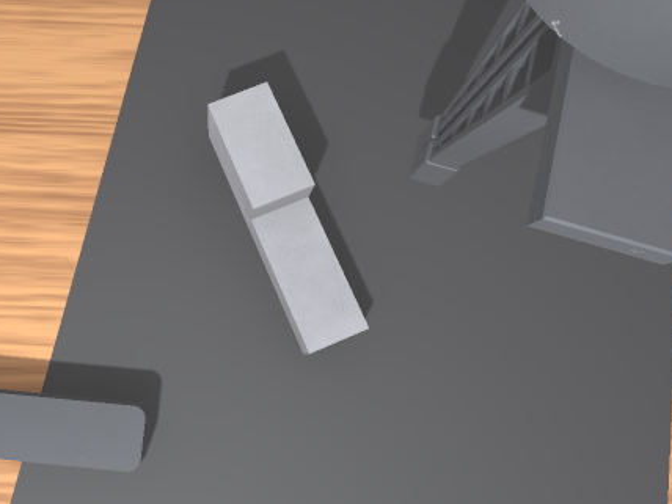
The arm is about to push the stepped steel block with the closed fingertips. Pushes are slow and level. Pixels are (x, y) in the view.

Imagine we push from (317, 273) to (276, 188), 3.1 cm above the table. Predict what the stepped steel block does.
It slides along with almost no turn.

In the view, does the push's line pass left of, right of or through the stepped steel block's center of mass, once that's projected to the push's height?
Through it

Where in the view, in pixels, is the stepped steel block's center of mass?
(275, 202)

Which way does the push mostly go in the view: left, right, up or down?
up
